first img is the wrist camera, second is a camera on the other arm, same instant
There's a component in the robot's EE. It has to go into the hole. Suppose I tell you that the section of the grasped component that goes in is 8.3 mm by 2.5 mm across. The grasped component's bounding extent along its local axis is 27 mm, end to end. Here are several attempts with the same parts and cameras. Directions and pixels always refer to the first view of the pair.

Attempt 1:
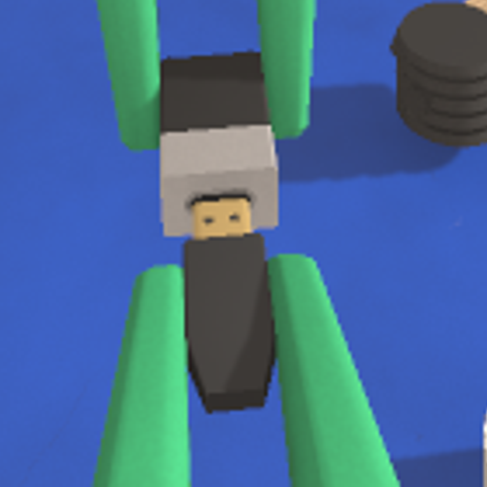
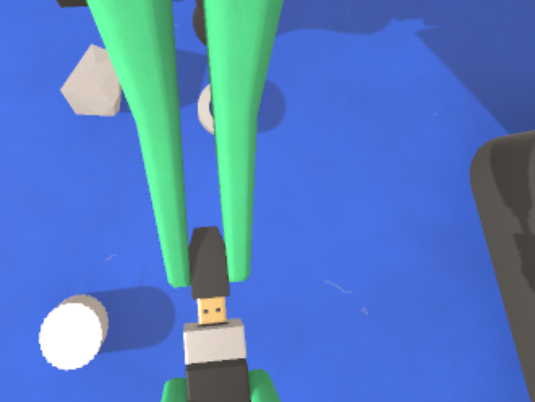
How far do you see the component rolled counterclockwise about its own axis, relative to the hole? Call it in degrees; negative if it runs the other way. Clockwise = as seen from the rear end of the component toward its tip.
0
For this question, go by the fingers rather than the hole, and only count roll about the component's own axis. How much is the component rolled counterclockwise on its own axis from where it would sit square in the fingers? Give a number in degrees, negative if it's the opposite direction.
0
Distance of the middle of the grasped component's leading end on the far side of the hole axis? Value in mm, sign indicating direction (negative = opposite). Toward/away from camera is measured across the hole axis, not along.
0.0
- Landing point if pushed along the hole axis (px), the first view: [220, 202]

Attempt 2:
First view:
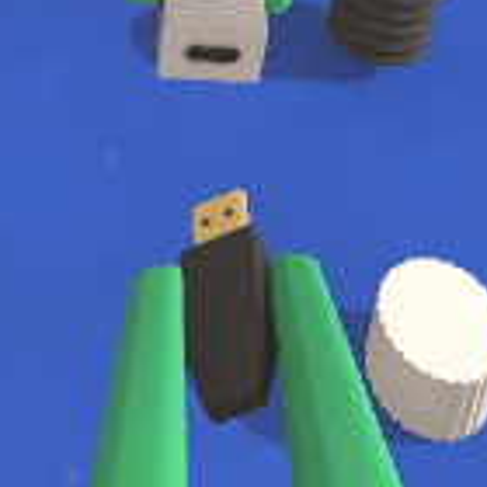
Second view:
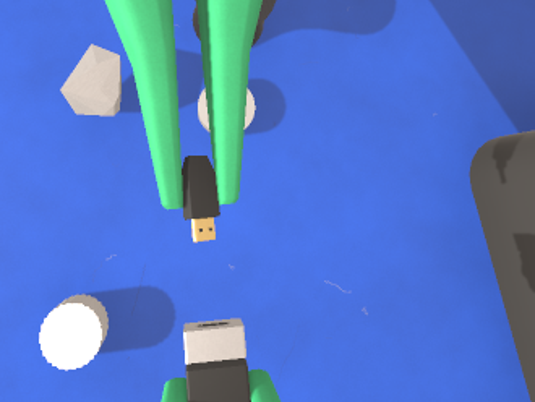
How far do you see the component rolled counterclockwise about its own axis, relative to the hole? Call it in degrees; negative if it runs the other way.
32
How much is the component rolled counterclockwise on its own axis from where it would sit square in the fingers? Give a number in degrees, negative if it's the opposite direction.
23
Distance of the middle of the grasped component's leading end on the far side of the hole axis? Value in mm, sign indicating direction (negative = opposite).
4.6
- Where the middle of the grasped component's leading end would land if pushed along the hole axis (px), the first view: [212, 75]
